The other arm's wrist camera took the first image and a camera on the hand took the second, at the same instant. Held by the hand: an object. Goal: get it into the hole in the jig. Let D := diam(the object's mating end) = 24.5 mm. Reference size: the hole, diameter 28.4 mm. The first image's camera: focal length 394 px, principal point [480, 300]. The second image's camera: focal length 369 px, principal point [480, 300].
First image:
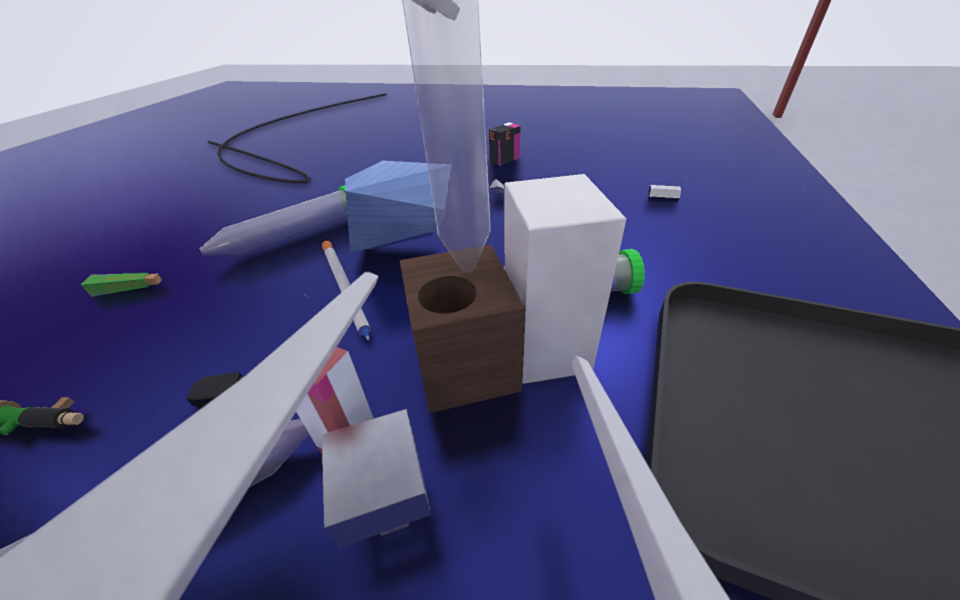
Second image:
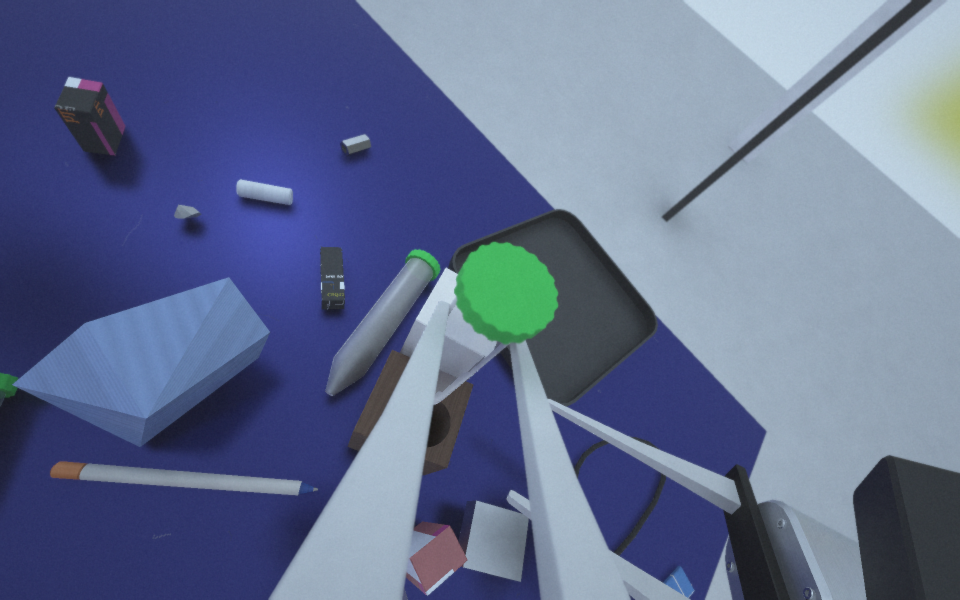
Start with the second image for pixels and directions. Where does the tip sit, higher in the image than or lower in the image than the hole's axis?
higher
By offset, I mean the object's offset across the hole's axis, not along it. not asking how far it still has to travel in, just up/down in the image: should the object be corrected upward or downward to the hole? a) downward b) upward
a
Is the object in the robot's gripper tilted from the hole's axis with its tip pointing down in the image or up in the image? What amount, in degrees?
1° up
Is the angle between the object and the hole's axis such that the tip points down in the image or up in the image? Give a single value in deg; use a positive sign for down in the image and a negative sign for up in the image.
-1
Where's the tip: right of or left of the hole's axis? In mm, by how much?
6.4 mm left
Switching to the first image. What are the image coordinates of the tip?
[468, 269]
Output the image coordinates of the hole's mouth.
[447, 293]
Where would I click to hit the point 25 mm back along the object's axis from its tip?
[463, 225]
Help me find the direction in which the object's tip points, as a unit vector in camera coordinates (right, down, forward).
[0.06, 0.76, 0.65]
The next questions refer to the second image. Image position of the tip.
[419, 392]
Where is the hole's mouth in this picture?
[427, 421]
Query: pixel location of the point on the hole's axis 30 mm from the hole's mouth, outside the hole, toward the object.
[440, 410]
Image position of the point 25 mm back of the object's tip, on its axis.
[429, 381]
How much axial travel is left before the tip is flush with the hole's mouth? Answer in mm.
4.1 mm
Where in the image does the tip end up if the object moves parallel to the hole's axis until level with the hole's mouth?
[418, 393]
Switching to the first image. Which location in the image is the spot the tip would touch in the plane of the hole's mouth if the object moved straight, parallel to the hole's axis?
[468, 276]
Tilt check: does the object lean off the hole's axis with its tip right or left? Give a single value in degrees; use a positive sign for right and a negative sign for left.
+1
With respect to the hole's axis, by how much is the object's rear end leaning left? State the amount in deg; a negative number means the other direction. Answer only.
+1
